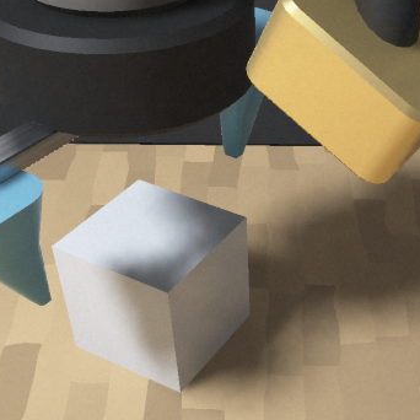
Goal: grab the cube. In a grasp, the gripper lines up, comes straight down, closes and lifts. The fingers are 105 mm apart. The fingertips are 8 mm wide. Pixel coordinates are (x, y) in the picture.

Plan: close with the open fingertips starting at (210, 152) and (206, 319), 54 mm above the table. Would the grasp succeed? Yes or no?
No
